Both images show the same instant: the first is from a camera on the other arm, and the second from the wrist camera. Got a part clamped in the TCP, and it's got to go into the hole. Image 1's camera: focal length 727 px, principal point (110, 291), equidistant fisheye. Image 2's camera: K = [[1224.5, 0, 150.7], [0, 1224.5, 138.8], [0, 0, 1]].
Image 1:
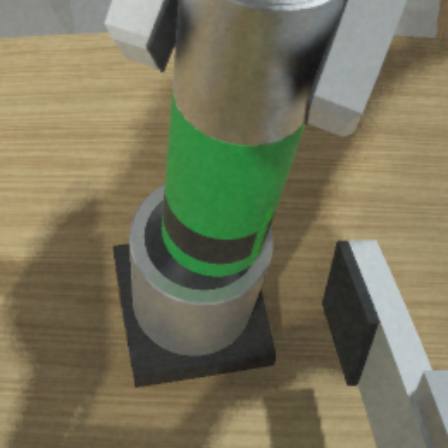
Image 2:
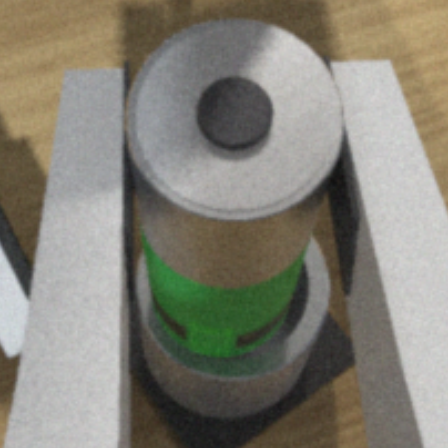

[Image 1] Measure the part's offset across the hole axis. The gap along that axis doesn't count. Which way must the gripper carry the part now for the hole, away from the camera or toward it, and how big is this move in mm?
Toward the camera, 1 mm.
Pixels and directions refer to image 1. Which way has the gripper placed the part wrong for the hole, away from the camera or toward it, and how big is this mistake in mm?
Away from the camera, 1 mm.
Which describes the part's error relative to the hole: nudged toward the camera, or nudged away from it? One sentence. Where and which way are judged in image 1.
It's nudged away from the camera.
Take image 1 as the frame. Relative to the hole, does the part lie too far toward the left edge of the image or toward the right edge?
It lies too far toward the right edge.
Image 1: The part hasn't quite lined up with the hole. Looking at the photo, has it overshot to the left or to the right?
It has overshot to the right.
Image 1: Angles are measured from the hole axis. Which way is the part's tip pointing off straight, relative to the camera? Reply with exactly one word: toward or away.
toward
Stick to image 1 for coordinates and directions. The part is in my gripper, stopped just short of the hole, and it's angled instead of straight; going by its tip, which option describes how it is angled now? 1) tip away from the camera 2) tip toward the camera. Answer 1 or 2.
2
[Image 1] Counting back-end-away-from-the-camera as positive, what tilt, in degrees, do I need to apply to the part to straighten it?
-2 degrees
